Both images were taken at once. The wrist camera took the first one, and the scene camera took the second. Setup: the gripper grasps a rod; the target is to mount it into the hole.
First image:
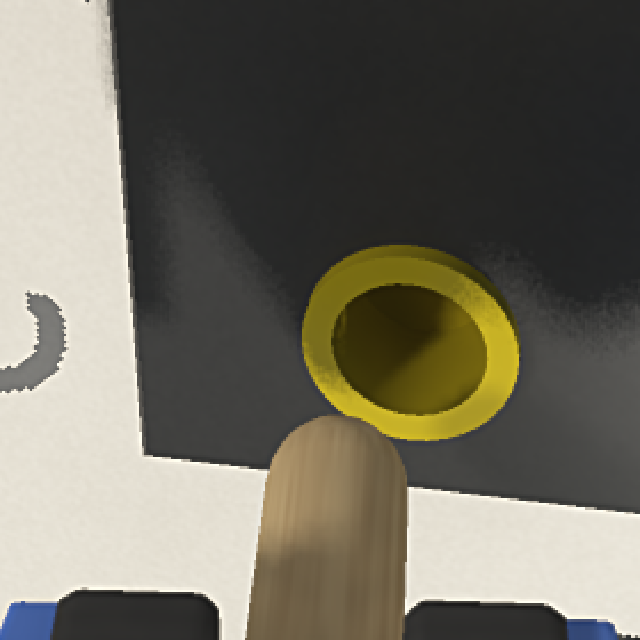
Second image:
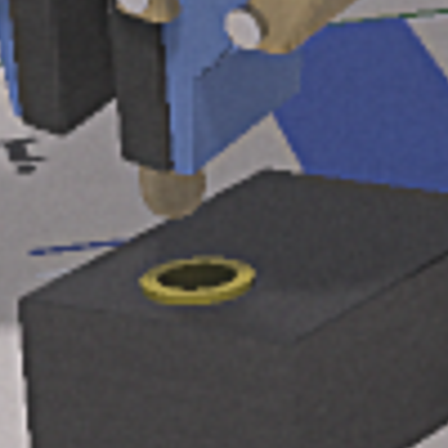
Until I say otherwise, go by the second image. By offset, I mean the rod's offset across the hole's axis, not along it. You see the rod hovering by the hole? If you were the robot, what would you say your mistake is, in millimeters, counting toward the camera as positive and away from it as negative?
-1.7 mm
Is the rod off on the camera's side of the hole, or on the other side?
the other side
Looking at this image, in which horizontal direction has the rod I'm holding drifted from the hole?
To the left.
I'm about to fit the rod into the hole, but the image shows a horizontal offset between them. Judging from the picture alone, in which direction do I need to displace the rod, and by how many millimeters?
Right, 2.1 mm.
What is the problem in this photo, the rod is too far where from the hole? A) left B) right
A
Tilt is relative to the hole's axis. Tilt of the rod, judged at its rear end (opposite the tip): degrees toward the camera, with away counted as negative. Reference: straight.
12°
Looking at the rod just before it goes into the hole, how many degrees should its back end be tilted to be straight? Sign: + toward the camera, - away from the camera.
-12°
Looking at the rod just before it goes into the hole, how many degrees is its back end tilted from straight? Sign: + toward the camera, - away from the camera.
+12°
